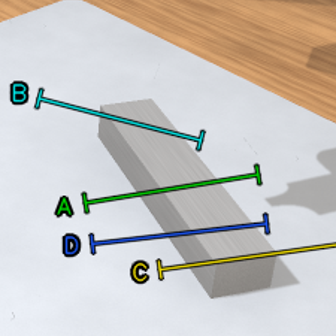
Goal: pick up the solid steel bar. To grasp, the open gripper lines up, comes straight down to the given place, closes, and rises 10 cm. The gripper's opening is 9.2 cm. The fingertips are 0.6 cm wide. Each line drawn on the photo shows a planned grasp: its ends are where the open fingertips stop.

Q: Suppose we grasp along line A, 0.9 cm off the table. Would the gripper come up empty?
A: No.
